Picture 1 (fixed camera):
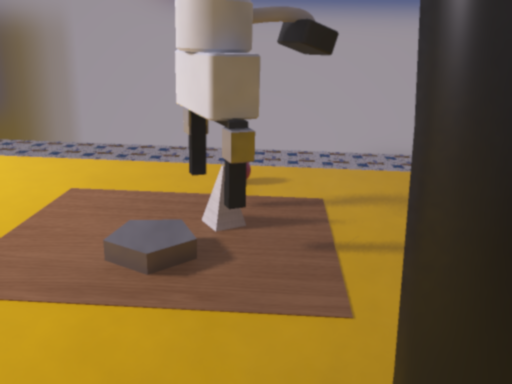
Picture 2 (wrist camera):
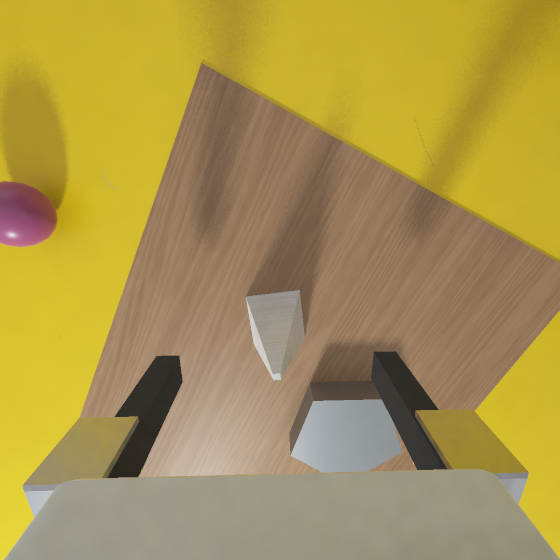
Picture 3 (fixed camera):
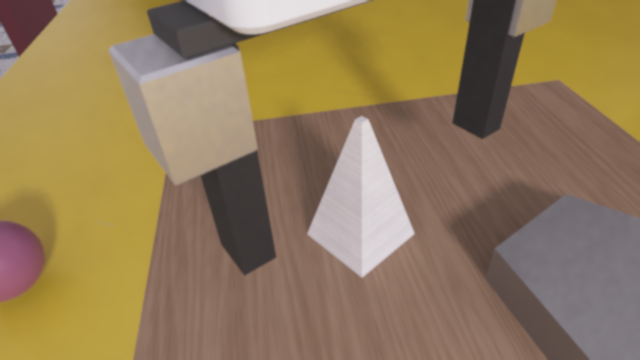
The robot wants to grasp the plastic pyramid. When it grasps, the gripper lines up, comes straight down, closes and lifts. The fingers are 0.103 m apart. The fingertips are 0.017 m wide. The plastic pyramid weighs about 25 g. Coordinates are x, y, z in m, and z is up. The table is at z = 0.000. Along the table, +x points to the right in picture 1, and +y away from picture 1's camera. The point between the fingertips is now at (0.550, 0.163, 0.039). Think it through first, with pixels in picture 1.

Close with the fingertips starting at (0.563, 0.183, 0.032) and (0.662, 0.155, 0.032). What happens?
Open fingertips: (228, 189) and (325, 200)
Their height above the table: 0.032 m
Way in: a finger hits the plastic pyramid at (225, 178).
Answer: A finger hits the plastic pyramid on the way in.
